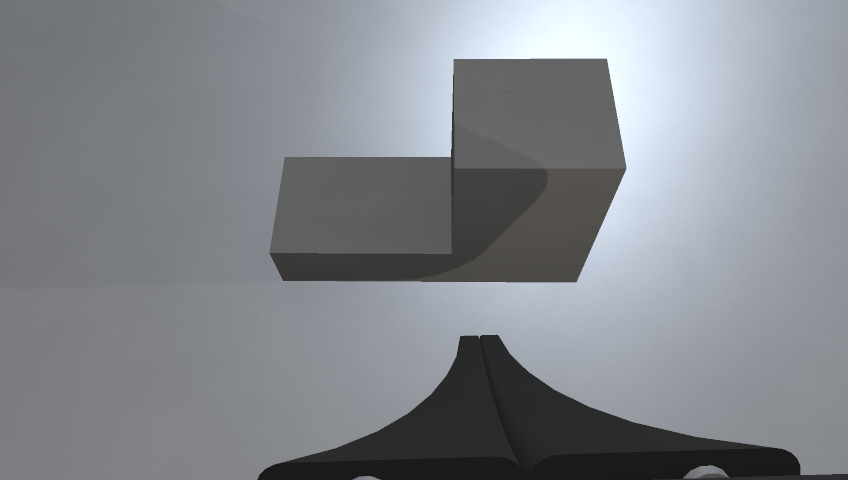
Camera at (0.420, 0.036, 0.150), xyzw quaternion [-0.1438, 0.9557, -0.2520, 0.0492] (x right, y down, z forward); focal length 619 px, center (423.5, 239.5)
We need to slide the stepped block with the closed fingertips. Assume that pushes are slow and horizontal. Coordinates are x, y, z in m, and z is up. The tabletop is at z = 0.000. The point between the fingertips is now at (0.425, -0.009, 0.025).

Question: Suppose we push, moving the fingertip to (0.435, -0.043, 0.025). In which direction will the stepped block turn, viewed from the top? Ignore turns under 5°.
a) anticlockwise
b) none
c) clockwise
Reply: b

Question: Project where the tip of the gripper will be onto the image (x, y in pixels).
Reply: (474, 208)

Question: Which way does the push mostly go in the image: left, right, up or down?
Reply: up

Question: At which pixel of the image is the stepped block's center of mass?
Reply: (472, 193)
